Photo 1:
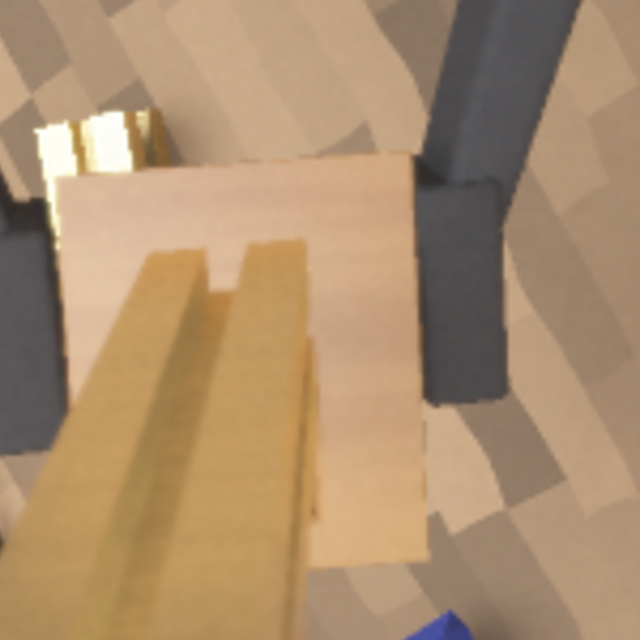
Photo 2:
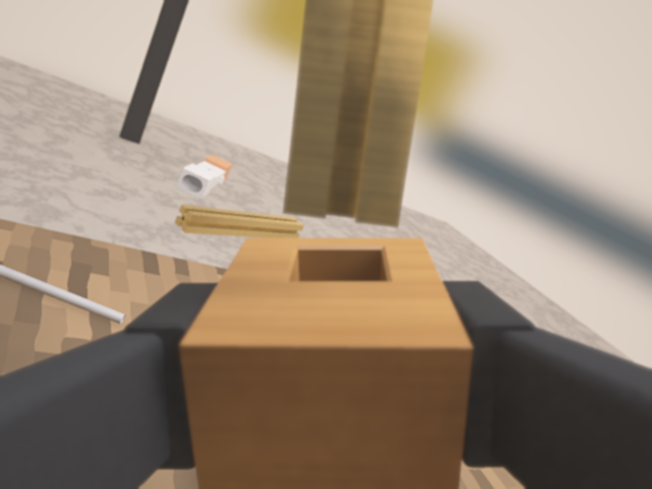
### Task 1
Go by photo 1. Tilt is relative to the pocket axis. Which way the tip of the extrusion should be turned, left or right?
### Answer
It should be turned to the left.
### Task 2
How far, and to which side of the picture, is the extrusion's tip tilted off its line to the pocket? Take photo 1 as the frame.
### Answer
7° to the right
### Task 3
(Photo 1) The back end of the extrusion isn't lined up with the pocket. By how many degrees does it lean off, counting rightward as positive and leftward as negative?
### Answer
-7°
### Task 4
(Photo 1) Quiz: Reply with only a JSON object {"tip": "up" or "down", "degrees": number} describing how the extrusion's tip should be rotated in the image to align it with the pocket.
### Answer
{"tip": "down", "degrees": 9}
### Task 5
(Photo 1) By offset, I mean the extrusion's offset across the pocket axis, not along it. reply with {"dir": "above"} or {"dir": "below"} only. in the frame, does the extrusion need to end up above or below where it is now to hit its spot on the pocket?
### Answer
{"dir": "below"}
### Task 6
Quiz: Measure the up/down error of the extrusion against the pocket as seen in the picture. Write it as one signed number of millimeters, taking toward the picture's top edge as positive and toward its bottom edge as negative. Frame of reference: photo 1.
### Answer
+13.0 mm
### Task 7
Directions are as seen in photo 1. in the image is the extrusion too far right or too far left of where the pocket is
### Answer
too far left
